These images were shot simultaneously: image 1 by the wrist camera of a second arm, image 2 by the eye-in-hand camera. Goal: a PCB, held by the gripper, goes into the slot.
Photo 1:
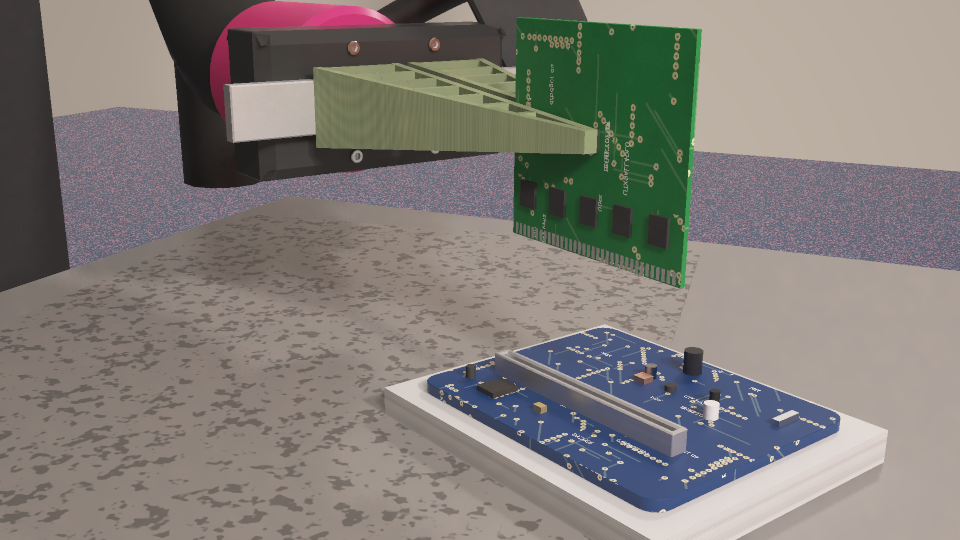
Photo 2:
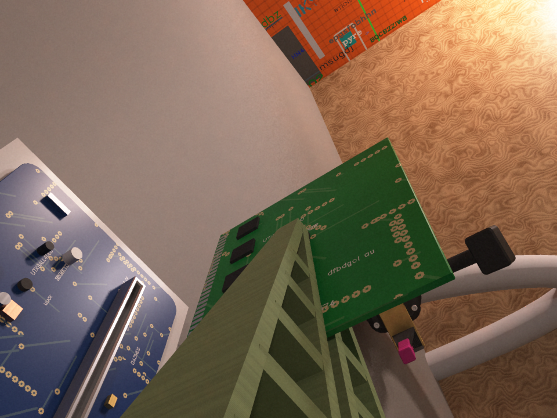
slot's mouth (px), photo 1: (582, 387)
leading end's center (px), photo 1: (590, 257)
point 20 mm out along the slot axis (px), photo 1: (585, 325)
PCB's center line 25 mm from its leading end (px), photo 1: (594, 173)
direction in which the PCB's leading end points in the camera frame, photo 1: [-0.01, 0.96, 0.28]
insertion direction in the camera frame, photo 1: [-0.01, 0.96, 0.28]
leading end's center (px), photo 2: (200, 301)
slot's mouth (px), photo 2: (105, 357)
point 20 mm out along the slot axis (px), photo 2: (151, 332)
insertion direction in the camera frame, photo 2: [-0.82, 0.48, 0.31]
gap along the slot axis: 40.5 mm
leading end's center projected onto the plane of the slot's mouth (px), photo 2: (101, 355)
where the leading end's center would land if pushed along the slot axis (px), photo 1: (585, 385)
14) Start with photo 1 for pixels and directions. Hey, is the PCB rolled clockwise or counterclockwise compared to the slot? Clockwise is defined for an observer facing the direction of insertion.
clockwise
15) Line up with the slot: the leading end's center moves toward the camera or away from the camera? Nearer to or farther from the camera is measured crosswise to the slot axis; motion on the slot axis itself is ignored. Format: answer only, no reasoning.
toward
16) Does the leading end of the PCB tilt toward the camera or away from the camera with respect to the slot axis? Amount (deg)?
0.0°
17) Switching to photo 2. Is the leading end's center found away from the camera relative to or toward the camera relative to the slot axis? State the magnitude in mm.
0.9 mm toward
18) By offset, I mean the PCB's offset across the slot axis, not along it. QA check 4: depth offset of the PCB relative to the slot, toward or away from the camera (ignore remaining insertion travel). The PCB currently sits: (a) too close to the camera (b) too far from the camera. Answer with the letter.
a
